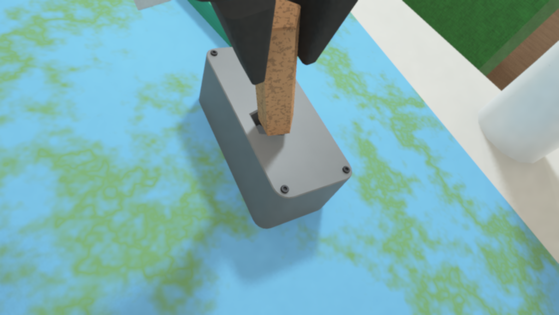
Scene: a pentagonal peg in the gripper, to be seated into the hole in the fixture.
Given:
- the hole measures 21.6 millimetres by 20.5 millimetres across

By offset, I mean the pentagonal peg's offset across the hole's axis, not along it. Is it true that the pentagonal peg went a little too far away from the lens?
No

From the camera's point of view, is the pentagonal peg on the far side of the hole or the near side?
The near side

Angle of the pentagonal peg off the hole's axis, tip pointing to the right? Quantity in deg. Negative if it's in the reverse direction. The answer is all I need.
14

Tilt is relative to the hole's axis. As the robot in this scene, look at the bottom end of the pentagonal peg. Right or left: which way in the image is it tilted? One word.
right

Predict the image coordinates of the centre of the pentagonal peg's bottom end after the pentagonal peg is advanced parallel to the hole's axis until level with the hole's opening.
(274, 127)

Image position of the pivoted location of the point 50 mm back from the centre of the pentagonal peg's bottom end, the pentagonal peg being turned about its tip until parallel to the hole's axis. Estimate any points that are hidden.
(310, 52)

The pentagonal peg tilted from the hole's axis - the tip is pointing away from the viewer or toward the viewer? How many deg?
away, 14°

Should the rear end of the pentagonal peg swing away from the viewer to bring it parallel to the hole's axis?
yes

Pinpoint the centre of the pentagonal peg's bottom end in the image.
(276, 122)

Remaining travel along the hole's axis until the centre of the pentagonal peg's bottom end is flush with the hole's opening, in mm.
5 mm

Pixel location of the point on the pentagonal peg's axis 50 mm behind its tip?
(276, 59)

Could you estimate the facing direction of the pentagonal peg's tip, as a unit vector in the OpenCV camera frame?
[0.00, 0.45, 0.89]

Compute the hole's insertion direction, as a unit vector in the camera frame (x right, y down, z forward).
[-0.30, 0.54, 0.78]
